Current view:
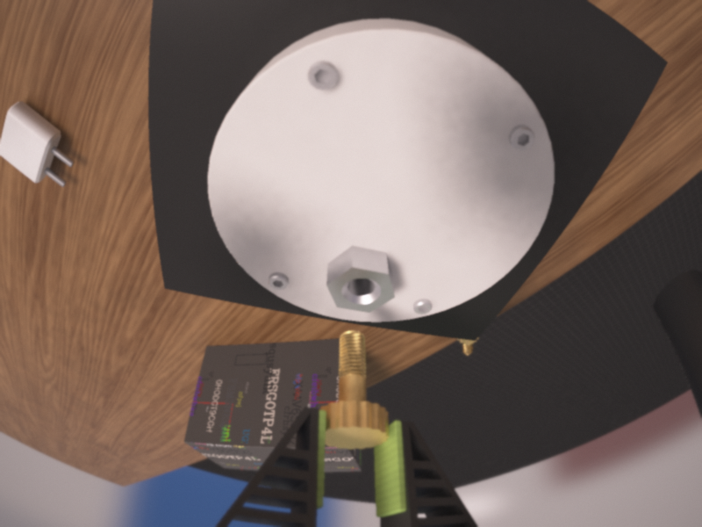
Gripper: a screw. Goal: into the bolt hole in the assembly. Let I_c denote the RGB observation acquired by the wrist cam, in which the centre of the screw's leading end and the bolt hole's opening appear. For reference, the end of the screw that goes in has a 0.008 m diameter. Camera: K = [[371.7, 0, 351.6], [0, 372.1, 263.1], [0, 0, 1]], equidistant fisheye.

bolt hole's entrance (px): [361, 291]
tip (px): [352, 337]
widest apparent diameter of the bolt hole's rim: 28 px
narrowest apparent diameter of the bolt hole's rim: 18 px
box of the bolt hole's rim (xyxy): [347, 282, 375, 300]
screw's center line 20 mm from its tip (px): [352, 395]
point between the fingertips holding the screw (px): [352, 424]
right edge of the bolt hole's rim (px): [375, 291]
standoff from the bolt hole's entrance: 10.7 mm
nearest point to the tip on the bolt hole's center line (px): [362, 319]
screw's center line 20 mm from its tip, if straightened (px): [352, 395]
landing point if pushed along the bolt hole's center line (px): [352, 310]
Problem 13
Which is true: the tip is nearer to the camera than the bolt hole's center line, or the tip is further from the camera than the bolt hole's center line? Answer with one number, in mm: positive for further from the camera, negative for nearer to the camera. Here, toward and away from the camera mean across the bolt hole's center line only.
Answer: +9.3
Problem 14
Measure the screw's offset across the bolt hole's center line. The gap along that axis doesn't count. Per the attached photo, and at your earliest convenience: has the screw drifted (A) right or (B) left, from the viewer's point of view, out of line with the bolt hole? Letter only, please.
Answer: B
